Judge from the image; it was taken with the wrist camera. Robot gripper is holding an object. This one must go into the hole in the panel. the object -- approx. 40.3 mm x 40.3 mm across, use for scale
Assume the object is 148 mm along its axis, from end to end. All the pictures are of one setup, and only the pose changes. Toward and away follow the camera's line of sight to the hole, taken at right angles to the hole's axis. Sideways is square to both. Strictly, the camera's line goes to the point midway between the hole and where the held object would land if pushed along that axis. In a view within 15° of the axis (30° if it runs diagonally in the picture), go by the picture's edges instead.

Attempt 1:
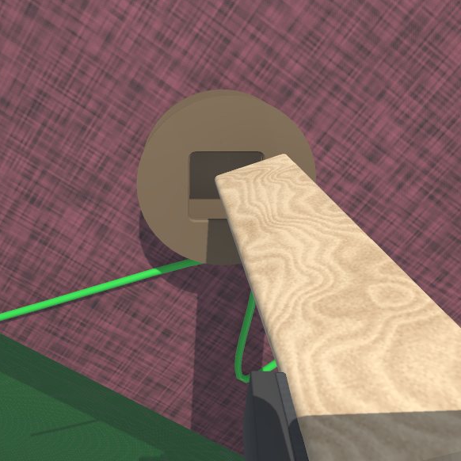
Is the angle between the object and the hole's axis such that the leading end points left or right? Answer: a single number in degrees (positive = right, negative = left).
0
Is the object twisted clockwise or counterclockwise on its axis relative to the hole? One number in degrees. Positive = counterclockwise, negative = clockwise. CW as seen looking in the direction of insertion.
19
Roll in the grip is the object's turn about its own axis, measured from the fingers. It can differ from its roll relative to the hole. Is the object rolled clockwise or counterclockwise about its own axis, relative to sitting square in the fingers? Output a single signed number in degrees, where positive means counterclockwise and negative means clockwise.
19
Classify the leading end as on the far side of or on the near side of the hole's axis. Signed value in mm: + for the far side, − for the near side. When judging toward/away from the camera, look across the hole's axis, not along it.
8.0
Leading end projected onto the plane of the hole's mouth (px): (254, 189)
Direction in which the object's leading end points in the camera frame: [-0.03, -0.35, 0.94]

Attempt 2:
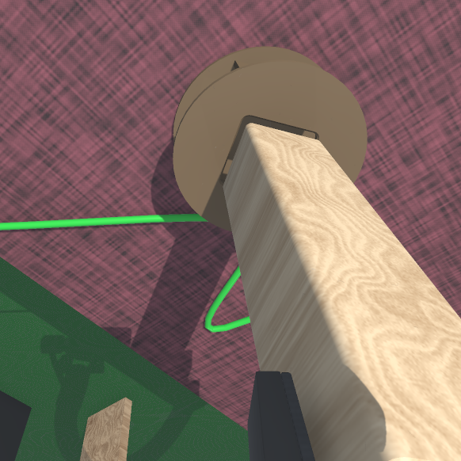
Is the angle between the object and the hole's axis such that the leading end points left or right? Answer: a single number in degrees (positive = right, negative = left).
0
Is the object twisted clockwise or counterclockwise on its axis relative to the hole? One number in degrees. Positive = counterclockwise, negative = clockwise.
0
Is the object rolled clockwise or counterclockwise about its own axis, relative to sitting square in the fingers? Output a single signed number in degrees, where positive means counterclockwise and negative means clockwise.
-15
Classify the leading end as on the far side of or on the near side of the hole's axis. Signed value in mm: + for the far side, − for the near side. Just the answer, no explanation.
0.1
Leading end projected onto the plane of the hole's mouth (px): (267, 160)
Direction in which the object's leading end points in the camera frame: [0.00, -0.49, 0.87]

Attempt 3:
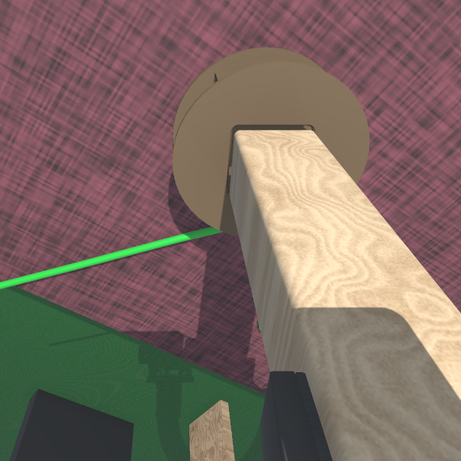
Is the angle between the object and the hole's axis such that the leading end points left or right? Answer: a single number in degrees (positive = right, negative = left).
0
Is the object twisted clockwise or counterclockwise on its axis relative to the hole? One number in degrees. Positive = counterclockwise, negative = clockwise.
0
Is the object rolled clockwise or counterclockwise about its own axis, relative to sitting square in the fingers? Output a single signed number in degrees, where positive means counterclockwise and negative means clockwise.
0
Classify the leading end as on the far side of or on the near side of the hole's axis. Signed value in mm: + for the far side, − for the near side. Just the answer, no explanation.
0.0
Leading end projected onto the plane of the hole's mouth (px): (268, 162)
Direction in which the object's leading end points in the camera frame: [0.00, -0.49, 0.87]

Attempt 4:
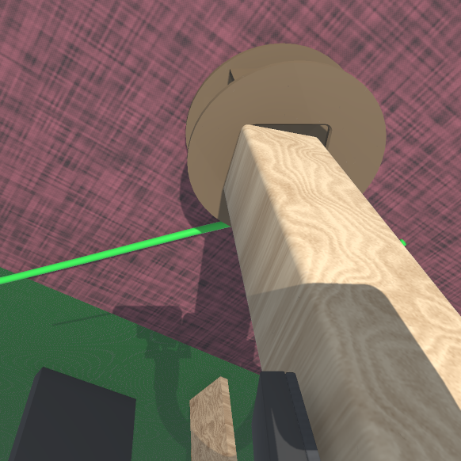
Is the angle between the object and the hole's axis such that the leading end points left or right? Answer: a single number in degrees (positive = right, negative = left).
-1
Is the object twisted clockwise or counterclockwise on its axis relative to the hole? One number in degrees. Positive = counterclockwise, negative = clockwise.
-11
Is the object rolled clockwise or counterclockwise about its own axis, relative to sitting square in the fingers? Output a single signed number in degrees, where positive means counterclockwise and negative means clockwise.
-11
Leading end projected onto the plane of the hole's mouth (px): (268, 162)
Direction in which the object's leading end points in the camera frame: [0.00, -0.49, 0.87]

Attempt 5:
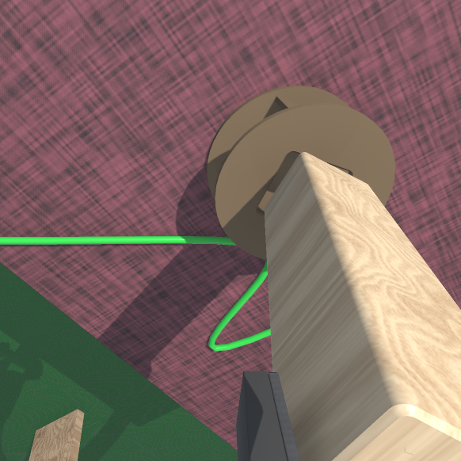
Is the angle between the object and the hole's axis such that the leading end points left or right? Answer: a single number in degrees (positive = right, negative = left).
7
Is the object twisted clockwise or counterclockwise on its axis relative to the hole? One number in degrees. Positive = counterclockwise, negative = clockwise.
-4
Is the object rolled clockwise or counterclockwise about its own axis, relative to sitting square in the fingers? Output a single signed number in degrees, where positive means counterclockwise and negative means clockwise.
-25
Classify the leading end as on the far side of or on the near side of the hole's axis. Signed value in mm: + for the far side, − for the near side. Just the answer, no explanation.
-2.4
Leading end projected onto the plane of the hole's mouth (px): (306, 187)
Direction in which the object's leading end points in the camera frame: [0.19, -0.35, 0.92]

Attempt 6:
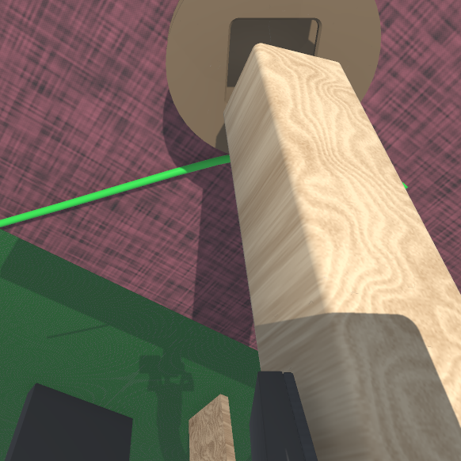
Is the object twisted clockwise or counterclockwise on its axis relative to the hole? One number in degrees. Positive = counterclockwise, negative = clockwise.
-15
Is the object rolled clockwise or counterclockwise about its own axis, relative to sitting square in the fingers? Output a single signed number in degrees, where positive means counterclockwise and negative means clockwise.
-15
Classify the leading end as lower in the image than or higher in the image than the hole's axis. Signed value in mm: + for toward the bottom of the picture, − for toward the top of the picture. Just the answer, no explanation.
6.9
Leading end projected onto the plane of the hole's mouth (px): (270, 79)
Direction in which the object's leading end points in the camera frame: [-0.01, -0.75, 0.66]

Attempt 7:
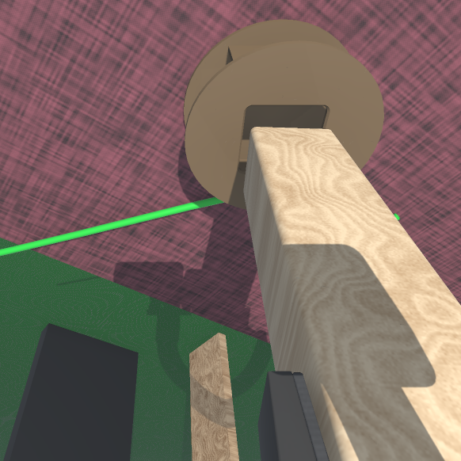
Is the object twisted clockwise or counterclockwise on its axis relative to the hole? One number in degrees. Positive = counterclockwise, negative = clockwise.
0
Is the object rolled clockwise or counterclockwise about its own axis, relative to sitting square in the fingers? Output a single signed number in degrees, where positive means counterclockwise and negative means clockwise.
-1
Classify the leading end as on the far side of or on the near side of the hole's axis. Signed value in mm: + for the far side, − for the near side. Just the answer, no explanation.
6.8
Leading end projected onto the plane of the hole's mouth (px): (281, 152)
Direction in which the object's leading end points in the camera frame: [0.06, -0.50, 0.87]

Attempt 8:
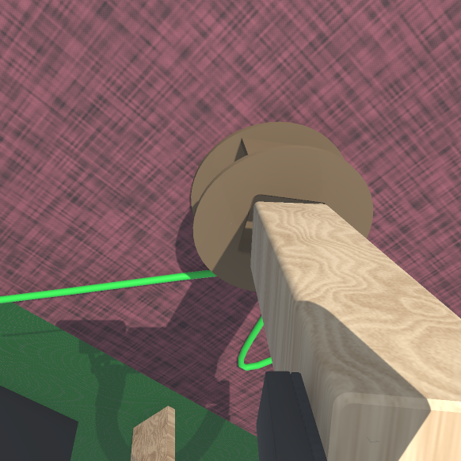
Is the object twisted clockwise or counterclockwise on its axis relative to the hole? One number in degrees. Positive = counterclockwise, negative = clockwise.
9
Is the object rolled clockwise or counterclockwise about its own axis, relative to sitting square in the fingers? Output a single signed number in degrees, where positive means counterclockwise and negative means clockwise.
-1
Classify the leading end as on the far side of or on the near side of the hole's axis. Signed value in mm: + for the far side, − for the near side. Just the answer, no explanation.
-0.4
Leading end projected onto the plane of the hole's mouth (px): (284, 227)
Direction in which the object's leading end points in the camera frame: [0.10, -0.17, 0.98]
